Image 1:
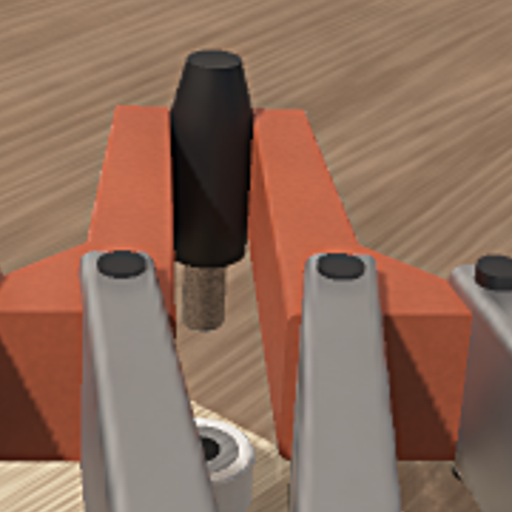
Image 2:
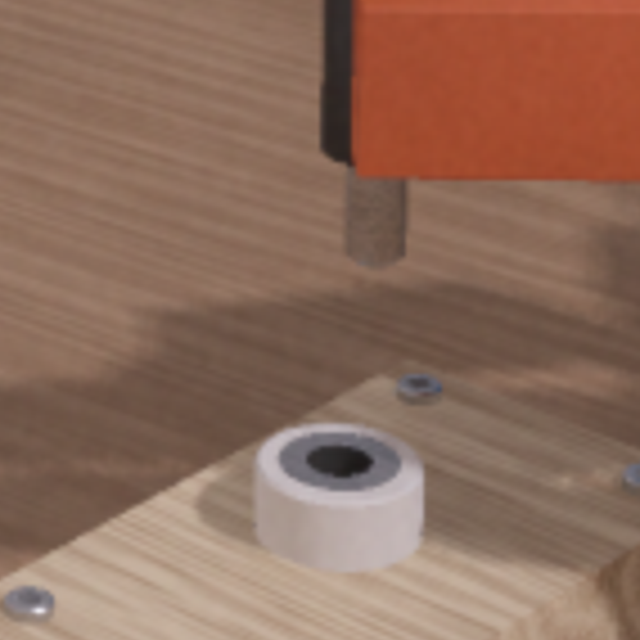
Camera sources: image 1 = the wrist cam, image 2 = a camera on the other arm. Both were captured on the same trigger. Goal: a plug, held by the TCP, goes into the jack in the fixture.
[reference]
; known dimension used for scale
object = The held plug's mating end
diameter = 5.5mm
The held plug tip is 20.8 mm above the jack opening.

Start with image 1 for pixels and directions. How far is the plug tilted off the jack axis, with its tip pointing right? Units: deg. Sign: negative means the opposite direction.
0
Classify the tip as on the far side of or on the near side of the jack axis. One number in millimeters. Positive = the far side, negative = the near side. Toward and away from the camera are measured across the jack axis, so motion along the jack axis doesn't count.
-3
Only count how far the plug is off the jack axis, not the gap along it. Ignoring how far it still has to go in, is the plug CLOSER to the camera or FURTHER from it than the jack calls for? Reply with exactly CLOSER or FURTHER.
CLOSER
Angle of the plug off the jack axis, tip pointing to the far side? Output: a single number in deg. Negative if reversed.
0
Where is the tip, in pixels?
(202,325)
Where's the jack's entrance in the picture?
(198,449)
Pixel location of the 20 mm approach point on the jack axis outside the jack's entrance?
(203,320)
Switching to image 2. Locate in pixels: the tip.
(374,258)
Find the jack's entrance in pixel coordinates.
(339,461)
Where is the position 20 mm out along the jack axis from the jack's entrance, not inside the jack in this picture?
(344,265)
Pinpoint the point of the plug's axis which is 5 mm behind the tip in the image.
(376,208)
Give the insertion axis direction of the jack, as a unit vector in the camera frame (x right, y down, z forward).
[0.05, 0.94, 0.35]
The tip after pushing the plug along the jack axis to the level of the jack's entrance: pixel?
(368,462)
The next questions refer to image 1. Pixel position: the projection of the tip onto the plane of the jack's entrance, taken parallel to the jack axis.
(196,460)
